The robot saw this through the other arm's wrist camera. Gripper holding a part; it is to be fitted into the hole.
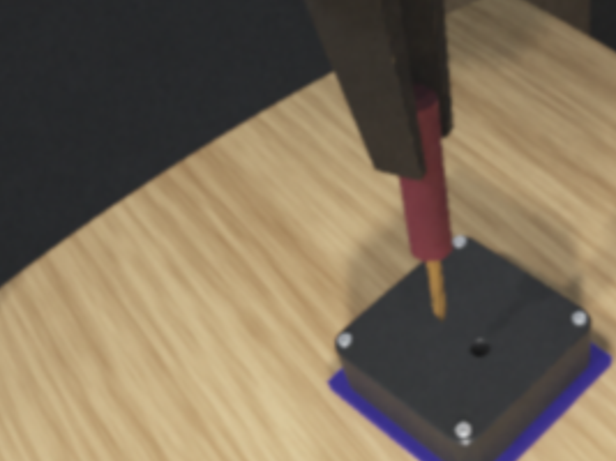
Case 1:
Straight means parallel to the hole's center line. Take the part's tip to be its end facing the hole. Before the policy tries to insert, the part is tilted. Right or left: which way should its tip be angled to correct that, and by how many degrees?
Right, 2 degrees
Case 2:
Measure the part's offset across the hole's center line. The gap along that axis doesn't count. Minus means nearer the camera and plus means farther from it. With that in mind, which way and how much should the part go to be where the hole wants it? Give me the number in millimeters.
+6.9 mm
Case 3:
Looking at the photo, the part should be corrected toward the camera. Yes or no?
No
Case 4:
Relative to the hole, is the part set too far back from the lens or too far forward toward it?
Too far forward toward the lens, 6.9 mm.
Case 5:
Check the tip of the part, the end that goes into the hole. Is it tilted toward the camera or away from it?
Toward the camera
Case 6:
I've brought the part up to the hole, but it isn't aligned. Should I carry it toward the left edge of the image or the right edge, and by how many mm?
The right edge, 11.3 mm
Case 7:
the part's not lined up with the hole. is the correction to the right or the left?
to the right
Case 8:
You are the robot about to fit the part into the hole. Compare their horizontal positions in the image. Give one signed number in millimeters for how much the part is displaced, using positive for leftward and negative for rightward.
+11.3 mm
